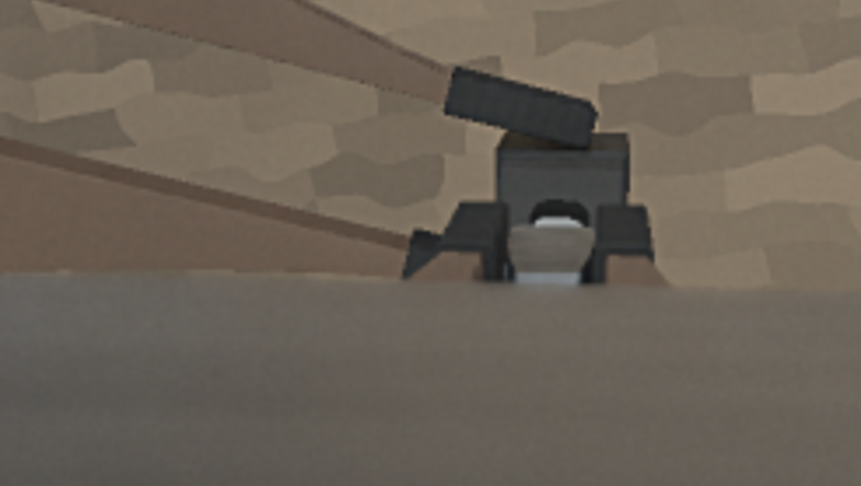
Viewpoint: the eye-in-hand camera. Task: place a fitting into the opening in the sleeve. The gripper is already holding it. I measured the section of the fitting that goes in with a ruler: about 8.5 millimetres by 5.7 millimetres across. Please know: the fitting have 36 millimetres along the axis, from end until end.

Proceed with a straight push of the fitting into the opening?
Yes. It's lined up and straight, so push it straight in.
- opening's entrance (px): (559, 220)
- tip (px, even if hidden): (557, 236)
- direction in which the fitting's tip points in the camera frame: [0.00, -0.21, 0.98]
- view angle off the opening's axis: 12°
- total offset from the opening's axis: 0.1 mm
